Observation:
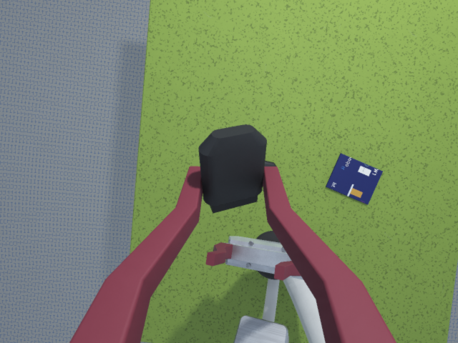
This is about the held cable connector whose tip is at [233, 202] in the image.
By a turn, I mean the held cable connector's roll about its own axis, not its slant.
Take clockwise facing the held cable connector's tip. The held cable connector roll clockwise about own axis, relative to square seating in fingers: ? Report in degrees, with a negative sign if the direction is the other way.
20
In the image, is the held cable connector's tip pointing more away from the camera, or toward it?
away
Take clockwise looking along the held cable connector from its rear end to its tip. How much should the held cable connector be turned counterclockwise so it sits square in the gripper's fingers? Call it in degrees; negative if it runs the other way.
-20
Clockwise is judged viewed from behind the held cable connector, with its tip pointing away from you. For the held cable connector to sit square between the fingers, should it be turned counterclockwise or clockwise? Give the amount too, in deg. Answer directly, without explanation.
20° clockwise
